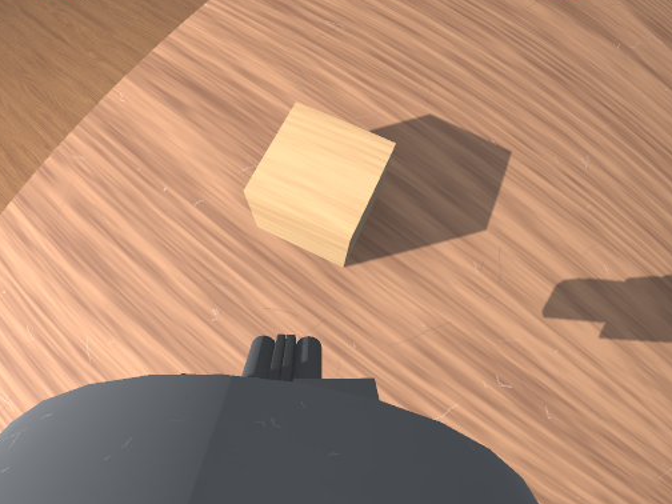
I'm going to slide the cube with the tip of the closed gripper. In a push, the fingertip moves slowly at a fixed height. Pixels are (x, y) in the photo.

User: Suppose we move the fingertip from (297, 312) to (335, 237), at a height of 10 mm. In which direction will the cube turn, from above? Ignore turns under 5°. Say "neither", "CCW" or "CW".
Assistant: CCW
